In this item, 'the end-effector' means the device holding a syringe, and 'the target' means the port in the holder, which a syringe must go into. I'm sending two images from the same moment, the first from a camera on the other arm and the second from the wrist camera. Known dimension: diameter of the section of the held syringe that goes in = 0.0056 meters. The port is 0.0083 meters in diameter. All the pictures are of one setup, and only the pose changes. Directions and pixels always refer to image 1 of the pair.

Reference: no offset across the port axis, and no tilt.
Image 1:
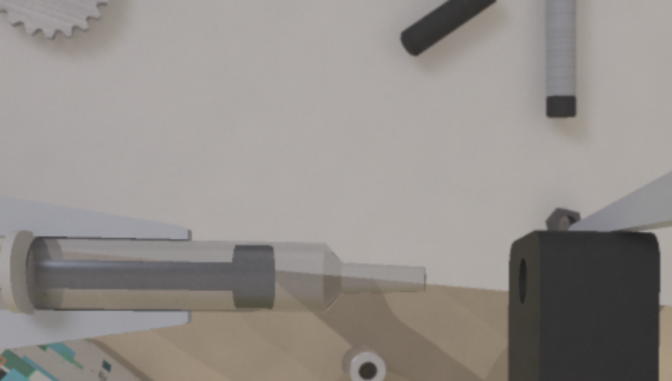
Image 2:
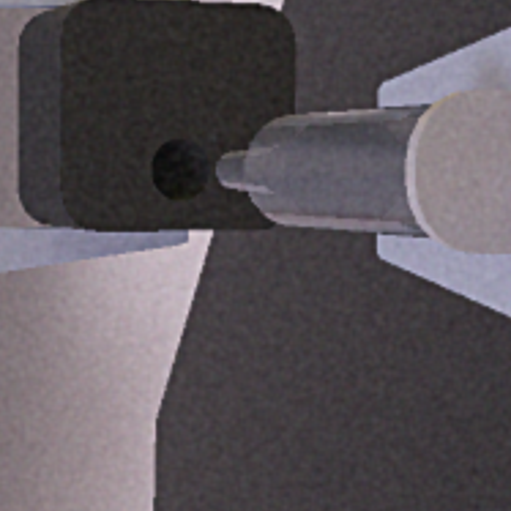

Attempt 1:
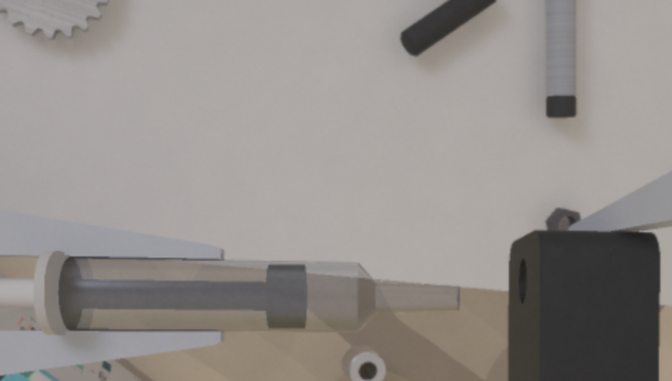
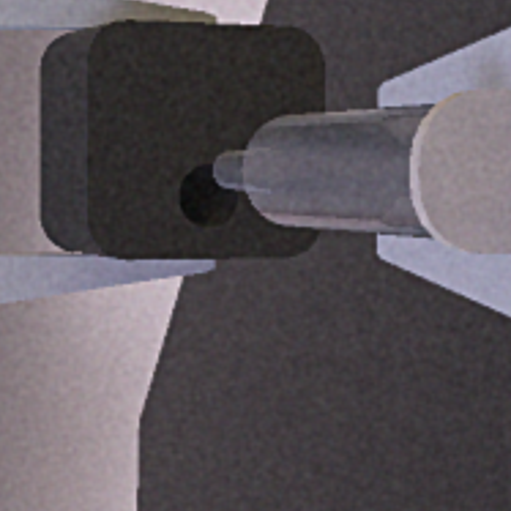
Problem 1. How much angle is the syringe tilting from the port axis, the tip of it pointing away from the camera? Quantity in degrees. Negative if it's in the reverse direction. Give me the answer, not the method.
0
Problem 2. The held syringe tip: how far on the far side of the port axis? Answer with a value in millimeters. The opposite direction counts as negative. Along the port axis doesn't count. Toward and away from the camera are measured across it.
-2
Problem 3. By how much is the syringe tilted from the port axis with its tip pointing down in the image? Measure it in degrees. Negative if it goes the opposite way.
0
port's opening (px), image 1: (522, 280)
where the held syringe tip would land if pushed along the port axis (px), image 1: (524, 299)
